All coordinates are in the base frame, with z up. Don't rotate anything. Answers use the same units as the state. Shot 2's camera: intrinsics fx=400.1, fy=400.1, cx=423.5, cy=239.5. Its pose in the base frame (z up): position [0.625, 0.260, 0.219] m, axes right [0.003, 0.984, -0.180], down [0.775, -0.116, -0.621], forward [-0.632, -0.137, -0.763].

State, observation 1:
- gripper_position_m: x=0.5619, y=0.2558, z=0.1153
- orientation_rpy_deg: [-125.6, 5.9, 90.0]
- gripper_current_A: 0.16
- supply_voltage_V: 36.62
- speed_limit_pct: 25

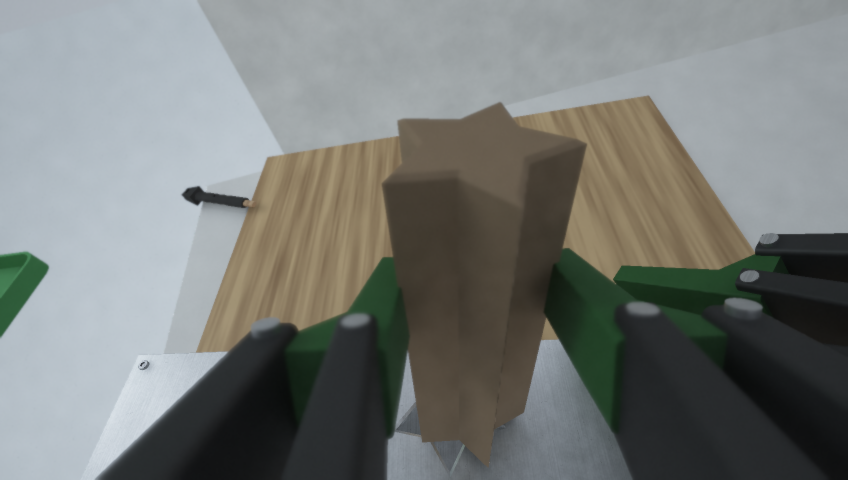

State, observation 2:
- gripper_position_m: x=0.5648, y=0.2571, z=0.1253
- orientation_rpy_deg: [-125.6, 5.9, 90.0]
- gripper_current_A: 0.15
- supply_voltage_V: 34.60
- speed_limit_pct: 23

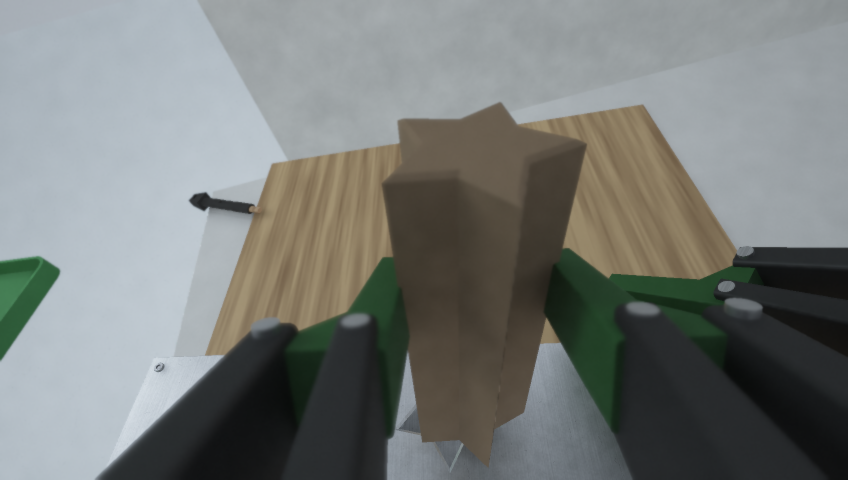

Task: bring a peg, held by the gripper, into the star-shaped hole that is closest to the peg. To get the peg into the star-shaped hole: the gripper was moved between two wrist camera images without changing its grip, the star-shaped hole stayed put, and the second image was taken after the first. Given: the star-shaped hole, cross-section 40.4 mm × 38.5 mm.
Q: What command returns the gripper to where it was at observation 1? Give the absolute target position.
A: x=0.5619, y=0.2558, z=0.1153
